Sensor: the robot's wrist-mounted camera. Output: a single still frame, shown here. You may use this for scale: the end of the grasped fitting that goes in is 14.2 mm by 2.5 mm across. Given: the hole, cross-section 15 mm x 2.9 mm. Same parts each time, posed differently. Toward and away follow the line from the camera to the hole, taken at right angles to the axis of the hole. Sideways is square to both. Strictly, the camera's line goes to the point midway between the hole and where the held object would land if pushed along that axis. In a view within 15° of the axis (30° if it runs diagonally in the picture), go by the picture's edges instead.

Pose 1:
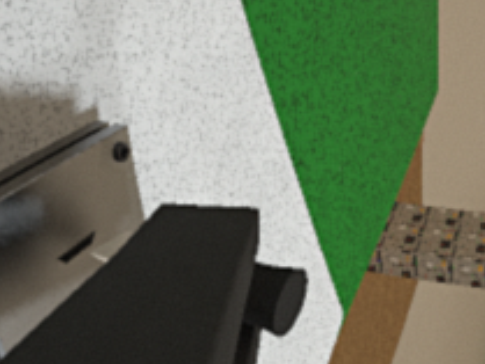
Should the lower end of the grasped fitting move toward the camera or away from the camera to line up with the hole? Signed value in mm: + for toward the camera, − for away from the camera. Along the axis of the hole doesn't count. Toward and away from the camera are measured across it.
3.7
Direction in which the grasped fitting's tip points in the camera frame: [-0.94, -0.12, 0.31]

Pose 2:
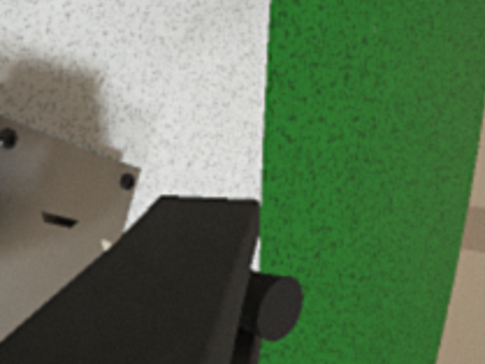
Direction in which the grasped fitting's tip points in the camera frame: [-0.89, -0.10, 0.44]

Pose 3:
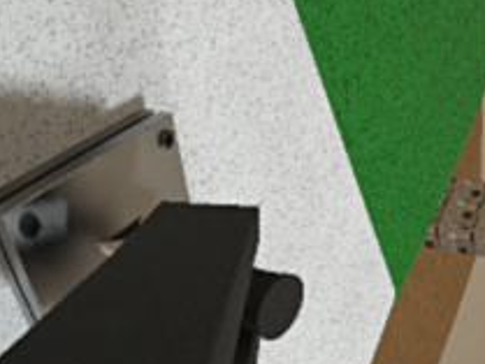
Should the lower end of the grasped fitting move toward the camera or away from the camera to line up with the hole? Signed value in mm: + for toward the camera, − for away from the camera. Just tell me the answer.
-1.2
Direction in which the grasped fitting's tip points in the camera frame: [-0.89, -0.10, 0.44]

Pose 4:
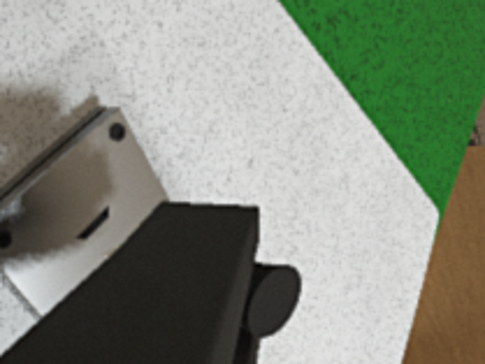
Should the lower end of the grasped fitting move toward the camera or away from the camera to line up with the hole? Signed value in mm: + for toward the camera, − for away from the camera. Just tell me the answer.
-3.5
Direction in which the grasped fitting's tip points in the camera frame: [-0.86, -0.04, 0.51]

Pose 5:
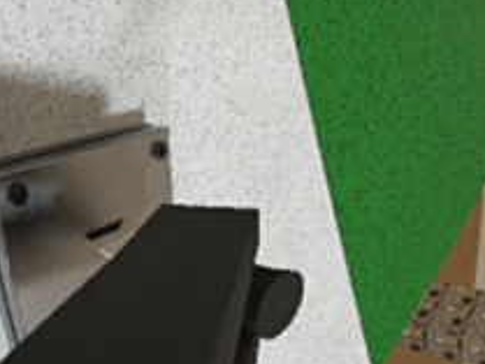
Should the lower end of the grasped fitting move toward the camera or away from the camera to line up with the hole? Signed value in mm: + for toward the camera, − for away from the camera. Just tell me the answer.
-0.9
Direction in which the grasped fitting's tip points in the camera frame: [-0.89, -0.10, 0.45]

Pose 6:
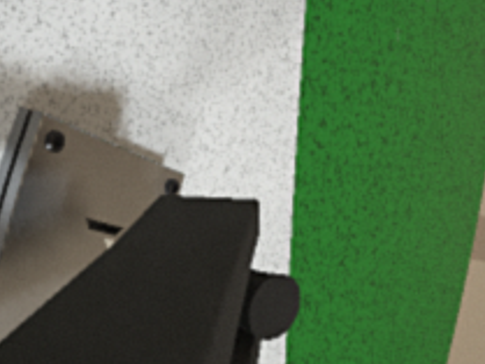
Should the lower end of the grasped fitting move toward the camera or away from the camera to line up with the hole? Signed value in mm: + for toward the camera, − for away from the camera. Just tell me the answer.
-1.8
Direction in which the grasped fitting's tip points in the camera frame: [-0.86, -0.07, 0.51]

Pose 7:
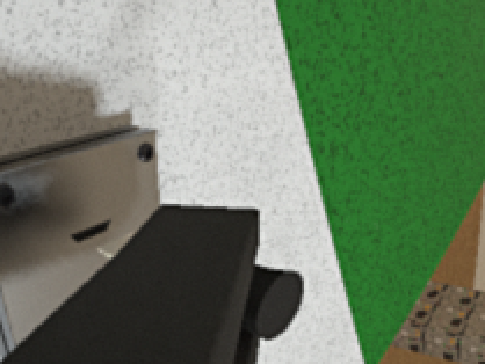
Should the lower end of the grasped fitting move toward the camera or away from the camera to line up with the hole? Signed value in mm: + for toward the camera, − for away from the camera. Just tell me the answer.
0.0
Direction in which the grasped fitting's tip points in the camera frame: [-0.89, -0.10, 0.44]

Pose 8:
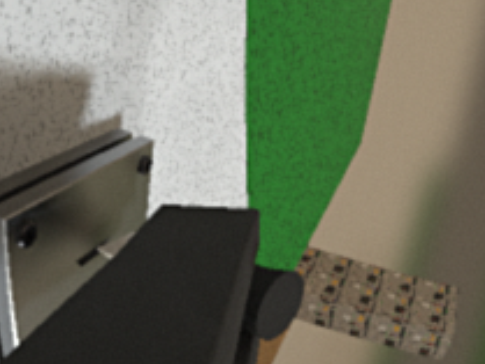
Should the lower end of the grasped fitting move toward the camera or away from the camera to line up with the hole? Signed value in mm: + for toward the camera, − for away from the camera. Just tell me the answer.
4.6
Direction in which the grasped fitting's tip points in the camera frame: [-0.89, -0.10, 0.44]
